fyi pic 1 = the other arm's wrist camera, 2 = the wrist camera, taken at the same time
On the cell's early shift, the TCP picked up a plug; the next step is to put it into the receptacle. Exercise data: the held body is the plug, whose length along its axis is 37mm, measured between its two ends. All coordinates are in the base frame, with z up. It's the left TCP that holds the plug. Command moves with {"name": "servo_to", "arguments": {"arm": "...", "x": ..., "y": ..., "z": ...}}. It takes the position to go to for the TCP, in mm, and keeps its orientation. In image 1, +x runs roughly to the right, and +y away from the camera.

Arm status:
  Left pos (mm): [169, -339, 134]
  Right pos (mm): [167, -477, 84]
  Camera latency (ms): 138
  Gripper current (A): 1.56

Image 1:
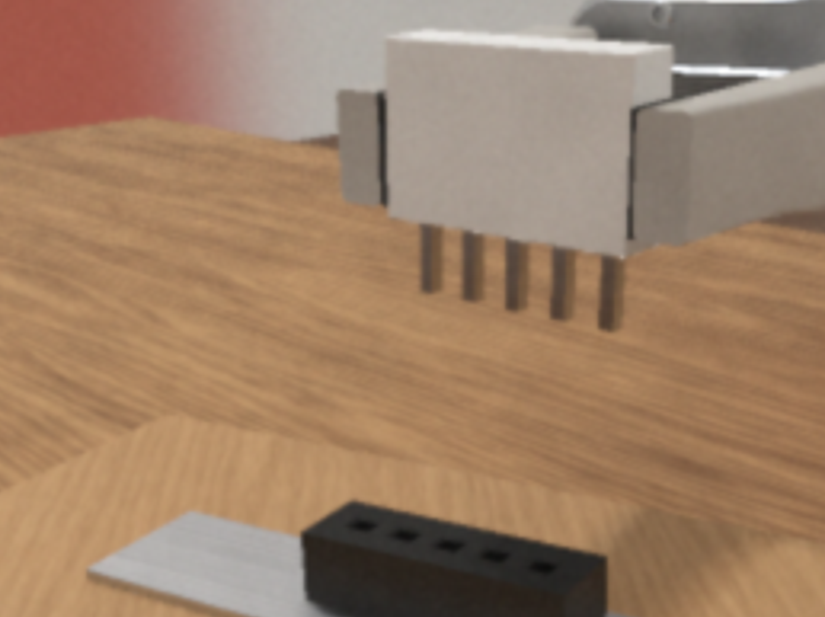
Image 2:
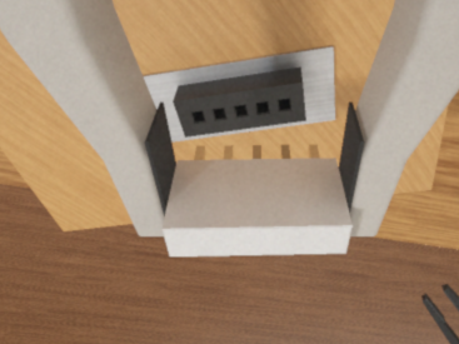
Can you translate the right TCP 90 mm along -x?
{"name": "servo_to", "arguments": {"arm": "right", "x": 77, "y": -477, "z": 84}}
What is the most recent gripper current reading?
1.56 A
